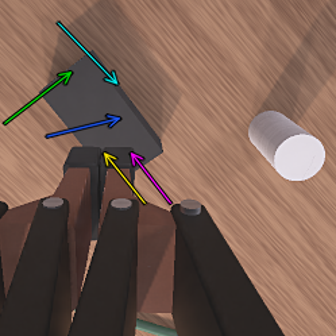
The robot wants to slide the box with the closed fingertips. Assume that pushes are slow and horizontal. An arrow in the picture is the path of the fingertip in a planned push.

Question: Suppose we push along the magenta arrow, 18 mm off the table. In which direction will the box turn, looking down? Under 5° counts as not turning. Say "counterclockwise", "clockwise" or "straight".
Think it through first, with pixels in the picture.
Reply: The push goes from [170, 203] to [131, 153].
In the picture, it goes mostly up.
The center of mass is at [103, 117].
The push's line passes through the center of mass.
Pushing up, through the center of mass, slides it with almost no turn.
Answer: straight
